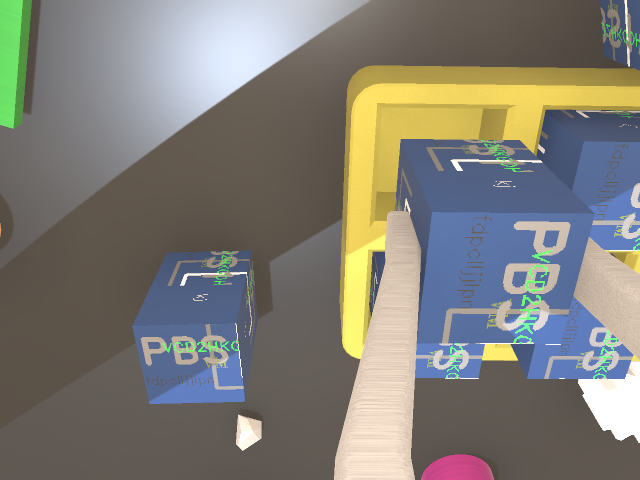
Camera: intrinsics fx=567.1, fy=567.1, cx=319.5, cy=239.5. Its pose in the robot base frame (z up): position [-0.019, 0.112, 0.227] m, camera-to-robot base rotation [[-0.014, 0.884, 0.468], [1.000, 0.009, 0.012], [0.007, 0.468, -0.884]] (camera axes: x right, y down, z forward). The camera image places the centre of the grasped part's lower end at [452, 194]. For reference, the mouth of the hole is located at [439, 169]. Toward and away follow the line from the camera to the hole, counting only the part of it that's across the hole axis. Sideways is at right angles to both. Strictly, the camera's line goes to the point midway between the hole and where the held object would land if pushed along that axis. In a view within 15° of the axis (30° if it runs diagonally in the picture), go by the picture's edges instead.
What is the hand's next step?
Move the grasped part 2.4 mm toward the viewer. Then slide it straight in.

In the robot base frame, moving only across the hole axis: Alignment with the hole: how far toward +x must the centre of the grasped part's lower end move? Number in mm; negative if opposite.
-2.0

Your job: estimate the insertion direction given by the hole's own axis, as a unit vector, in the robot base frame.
[0.00, 0.00, -1.00]

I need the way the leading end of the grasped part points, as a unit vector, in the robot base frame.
[0.00, 0.00, -1.00]

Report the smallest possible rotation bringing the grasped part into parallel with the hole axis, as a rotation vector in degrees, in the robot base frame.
[0, 0, 0]
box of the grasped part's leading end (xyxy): [391, 138, 519, 245]
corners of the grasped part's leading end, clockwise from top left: [400, 138], [519, 140], [500, 245], [391, 244]
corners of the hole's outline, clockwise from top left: [382, 108], [509, 110], [489, 224], [375, 223]
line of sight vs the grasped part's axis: 26.7°
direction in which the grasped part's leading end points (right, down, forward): [-0.01, -0.47, 0.88]
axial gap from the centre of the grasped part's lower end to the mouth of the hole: 18.3 mm
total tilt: 0.1°
